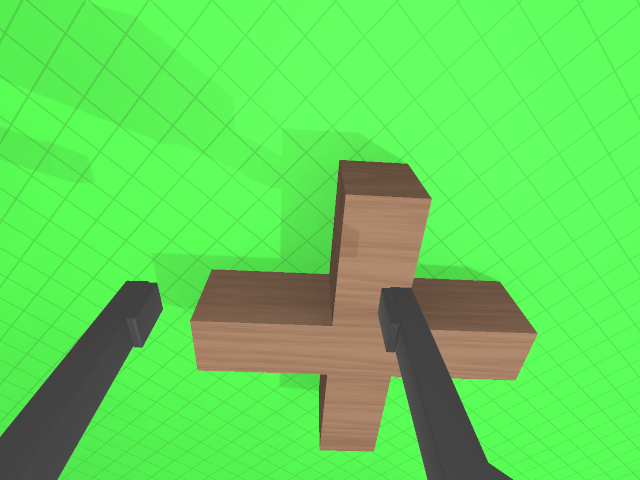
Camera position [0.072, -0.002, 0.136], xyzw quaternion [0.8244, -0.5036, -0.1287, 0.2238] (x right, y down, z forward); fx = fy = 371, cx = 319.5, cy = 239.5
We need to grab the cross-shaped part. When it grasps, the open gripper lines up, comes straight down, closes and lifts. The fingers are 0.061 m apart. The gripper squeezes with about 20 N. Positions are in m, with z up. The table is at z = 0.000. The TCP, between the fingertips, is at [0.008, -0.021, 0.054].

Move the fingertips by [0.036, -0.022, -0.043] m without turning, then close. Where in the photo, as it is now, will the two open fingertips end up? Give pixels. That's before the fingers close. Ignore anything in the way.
[296, 168] and [468, 174]

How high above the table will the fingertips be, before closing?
0.011 m

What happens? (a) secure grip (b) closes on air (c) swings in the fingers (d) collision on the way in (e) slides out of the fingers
a
